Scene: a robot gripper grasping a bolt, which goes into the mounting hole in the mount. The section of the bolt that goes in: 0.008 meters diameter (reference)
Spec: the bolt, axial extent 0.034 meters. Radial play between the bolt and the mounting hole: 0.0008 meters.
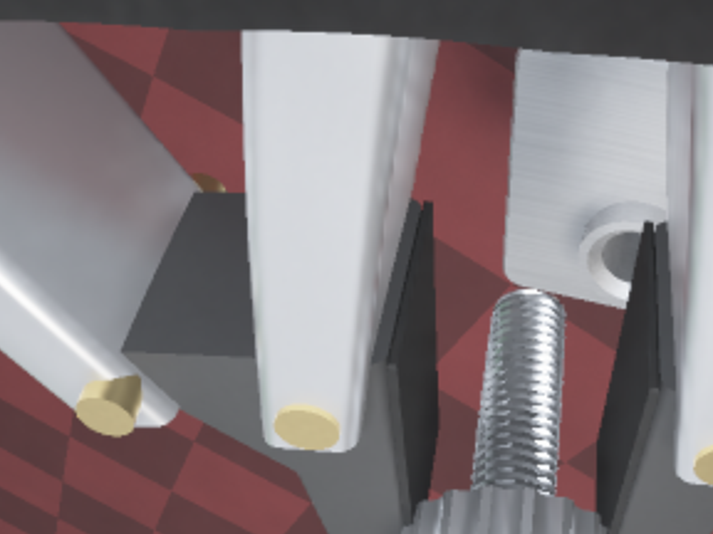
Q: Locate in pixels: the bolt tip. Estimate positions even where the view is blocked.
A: (529, 312)

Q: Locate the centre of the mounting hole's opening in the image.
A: (633, 267)

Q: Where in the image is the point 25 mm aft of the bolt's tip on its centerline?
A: (511, 513)

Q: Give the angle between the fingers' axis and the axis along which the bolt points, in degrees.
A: 90.0°

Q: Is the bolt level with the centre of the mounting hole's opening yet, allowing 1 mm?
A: No

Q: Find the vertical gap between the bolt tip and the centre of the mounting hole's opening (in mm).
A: 25.9 mm

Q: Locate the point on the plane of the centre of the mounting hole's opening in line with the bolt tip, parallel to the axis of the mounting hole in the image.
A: (578, 176)

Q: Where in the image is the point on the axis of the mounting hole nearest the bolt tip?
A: (597, 408)

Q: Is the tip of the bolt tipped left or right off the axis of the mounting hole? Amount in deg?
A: Left, 10.2°

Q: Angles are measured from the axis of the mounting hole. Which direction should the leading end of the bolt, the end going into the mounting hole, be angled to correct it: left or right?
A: right

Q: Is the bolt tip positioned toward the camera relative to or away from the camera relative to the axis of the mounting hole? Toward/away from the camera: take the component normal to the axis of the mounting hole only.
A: Toward
